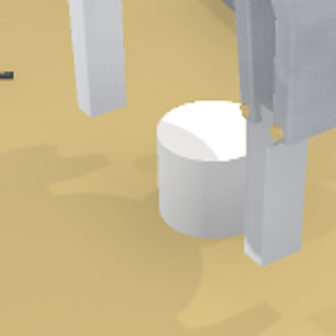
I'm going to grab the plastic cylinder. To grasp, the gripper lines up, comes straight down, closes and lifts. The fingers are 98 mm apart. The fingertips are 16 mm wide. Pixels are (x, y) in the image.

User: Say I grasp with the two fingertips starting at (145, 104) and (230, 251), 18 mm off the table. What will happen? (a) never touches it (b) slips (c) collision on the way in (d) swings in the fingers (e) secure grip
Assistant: e
